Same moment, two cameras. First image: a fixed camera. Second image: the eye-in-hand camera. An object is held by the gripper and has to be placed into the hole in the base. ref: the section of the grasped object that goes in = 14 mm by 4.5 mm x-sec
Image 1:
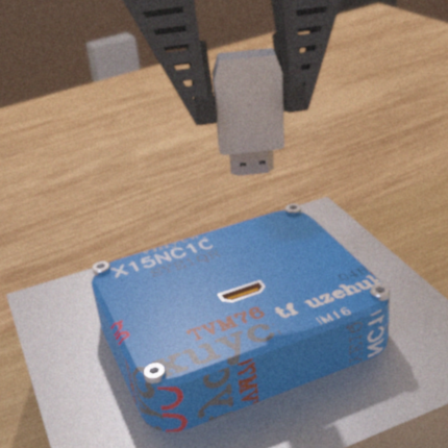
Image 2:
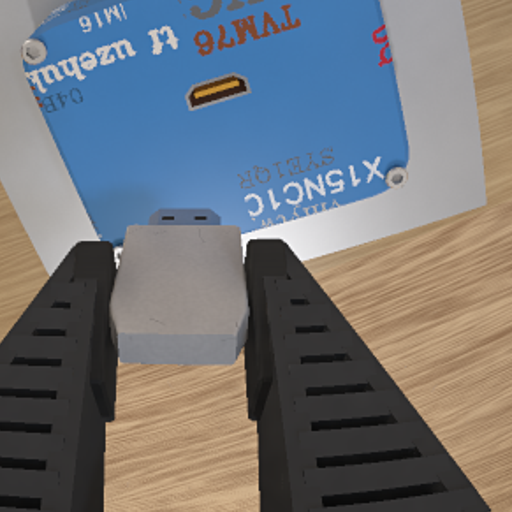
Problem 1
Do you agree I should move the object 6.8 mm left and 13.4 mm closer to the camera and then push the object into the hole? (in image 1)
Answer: No. Tilt the object's tail end 4° farther from the camera, pivoting on its tip. Twist it 18° counterclockwise, as seen from its tail end. Then make that move, and push it straight in.

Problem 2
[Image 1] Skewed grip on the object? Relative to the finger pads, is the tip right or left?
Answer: Left

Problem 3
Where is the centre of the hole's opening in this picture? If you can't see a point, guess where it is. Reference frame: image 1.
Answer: (242, 292)

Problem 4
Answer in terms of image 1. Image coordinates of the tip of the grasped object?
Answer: (252, 171)

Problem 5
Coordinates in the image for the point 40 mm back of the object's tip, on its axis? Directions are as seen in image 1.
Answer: (246, 55)

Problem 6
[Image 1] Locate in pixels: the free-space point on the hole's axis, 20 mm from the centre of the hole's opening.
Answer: (237, 242)

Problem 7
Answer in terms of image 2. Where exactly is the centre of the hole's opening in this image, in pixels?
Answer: (216, 90)

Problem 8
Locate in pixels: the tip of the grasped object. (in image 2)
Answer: (185, 218)

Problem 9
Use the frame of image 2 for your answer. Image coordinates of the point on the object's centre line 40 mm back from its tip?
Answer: (177, 347)

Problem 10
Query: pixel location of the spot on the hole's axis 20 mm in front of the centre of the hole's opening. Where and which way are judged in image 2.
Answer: (220, 121)

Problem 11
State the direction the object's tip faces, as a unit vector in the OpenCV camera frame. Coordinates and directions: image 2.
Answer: [0.07, -0.37, 0.93]

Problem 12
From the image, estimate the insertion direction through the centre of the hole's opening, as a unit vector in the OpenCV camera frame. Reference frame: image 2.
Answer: [0.05, -0.43, 0.90]

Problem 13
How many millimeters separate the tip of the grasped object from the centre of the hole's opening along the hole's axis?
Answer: 38.4 mm

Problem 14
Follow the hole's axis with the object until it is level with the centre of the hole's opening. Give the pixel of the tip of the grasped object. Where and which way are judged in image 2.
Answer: (185, 138)

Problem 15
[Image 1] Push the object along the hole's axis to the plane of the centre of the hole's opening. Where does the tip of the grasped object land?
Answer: (260, 267)

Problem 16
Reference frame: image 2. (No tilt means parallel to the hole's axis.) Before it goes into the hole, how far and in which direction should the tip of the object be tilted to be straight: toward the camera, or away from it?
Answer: 4° toward the camera

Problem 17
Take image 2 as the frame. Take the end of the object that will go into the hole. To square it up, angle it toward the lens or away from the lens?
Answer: Toward the lens
